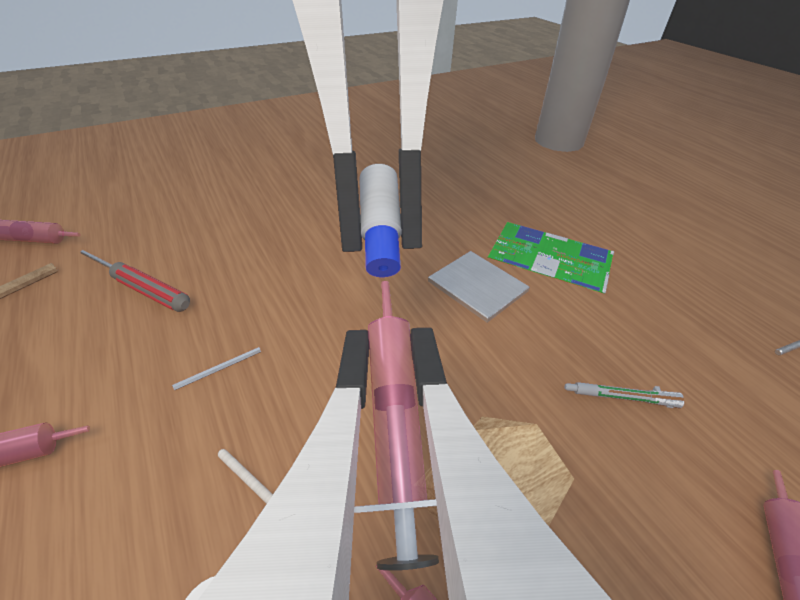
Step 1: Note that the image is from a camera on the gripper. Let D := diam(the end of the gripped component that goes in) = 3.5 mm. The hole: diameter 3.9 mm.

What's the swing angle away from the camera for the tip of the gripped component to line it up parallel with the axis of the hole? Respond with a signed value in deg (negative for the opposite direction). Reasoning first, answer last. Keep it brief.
If it were straight, the gripped component would be seen about 59° from end-on
It's seen about 63° from end-on
Its rear end leans 63 - 59 = 4° further from the camera, so its tip points nearer to the camera
Answer: 4
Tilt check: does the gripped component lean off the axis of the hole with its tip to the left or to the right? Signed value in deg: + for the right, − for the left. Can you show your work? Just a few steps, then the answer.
Tip at (385, 282)
50 mm back along its center line: (395, 415)
If it were straight, that would be at (392, 413)
The difference has a component of 3.4 px to the right
At about 3.04 px/mm, that's 3.4 / 3.04 = 1.1 mm
Its rear end leans asin(1.1 / 50) = 1° that way, so its tip points to the left
Answer: -1
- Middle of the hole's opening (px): (383, 268)
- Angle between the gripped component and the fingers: 44°
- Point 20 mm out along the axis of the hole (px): (385, 314)
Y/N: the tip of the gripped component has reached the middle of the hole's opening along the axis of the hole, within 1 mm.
No
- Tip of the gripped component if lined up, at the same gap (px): (383, 280)
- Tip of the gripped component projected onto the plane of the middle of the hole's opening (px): (384, 270)
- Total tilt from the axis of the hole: 4°
